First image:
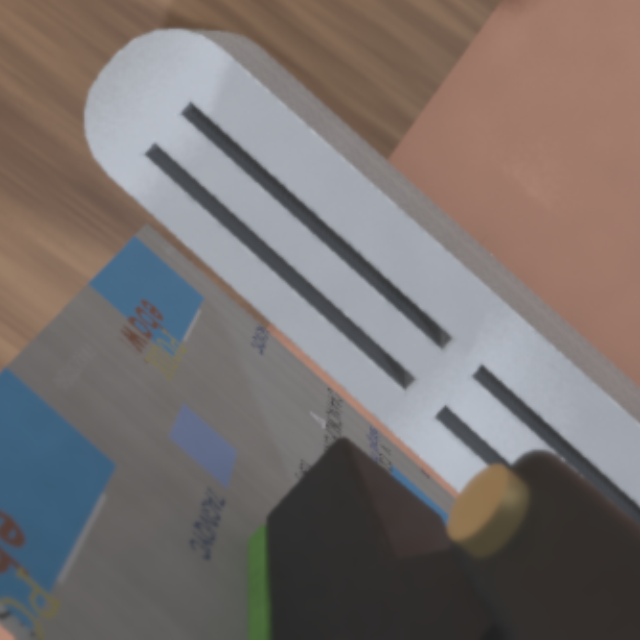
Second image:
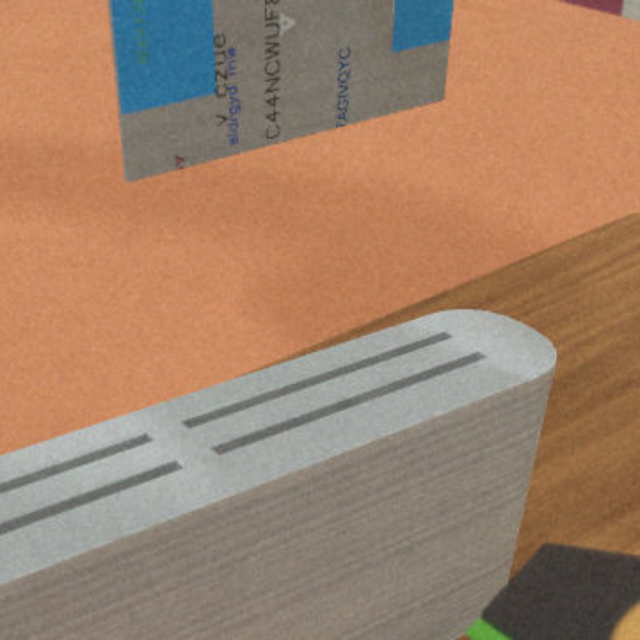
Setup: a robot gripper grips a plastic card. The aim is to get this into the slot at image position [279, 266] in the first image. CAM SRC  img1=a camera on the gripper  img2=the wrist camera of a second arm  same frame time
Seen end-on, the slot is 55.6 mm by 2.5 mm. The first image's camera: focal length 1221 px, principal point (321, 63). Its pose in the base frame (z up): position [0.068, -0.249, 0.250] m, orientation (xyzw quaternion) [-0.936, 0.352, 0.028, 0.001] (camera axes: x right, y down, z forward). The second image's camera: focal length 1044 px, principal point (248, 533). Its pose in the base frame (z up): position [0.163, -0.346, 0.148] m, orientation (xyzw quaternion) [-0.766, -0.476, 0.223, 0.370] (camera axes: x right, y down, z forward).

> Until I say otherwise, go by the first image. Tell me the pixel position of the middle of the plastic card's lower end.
(307, 370)
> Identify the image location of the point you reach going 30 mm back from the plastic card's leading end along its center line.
(295, 458)
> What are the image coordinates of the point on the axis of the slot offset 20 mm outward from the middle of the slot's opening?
(266, 292)
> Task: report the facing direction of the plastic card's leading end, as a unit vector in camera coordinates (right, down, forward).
[0.03, -0.04, 1.00]
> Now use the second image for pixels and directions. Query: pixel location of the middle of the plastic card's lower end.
(296, 138)
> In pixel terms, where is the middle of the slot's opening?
(326, 374)
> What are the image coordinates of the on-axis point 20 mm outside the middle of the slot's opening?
(334, 262)
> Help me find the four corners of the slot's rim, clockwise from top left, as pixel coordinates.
(181, 419), (445, 329), (454, 334), (189, 426)
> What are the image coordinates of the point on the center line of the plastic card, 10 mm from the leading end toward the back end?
(297, 62)
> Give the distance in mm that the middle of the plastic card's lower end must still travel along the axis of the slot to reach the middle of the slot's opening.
41 mm
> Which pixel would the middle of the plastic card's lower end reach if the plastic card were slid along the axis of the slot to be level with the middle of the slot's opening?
(286, 391)
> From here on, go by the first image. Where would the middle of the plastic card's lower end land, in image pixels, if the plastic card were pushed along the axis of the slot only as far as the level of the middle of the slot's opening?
(324, 300)
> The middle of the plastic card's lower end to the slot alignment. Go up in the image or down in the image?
Up
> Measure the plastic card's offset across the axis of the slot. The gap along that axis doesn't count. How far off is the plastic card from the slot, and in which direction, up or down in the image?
5 mm down
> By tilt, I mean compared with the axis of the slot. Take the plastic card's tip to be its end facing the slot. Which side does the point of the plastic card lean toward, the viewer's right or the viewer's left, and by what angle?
The viewer's left, 2°
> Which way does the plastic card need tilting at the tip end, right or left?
Right
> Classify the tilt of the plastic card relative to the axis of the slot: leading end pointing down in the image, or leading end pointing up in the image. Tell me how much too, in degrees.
Up, 1 degree
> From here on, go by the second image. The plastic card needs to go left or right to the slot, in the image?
Right
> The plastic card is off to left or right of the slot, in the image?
Left
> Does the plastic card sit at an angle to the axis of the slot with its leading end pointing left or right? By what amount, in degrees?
Right, 2 degrees
